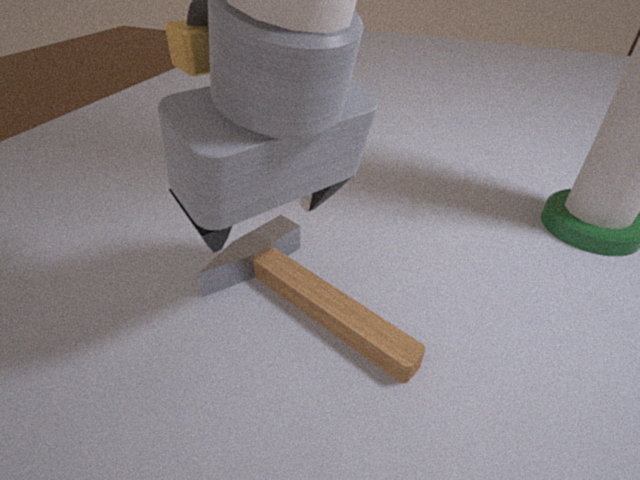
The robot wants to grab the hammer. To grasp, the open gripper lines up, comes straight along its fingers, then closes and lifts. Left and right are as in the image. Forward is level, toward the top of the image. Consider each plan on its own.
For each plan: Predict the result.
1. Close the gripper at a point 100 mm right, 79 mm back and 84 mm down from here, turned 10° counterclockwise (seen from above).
A finger hits the table on the way in.
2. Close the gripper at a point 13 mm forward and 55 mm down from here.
It's held firmly, and lifts cleanly.
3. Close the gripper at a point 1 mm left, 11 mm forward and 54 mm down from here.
It's held firmly, and lifts cleanly.
